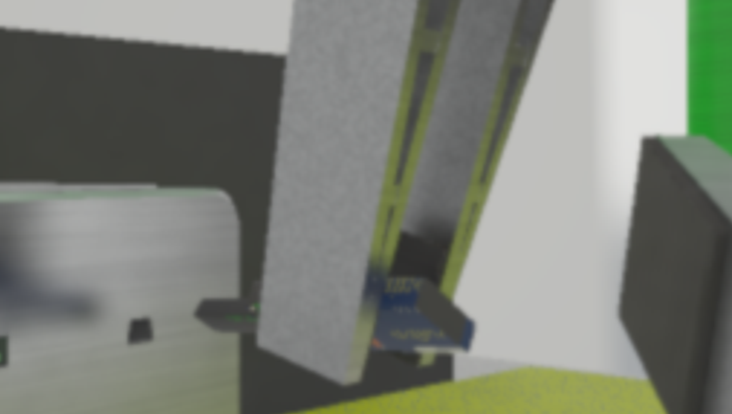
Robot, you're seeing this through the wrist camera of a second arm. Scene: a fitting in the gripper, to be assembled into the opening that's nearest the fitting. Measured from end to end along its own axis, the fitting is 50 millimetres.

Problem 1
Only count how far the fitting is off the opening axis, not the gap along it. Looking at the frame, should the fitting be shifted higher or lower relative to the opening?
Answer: Lower

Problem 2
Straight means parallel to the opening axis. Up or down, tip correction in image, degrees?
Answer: Up 3°

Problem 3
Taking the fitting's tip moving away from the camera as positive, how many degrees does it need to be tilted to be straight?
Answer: -6°

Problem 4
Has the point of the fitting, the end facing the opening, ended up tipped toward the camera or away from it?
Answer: Away from it

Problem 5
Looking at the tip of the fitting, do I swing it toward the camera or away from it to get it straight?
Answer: Toward

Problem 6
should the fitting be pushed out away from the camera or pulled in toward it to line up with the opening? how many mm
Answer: pulled in toward the camera, 1.3 mm

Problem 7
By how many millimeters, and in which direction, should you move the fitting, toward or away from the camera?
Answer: 1.3 mm toward the camera

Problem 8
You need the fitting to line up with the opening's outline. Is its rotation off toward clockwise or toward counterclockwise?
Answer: It's off toward clockwise.
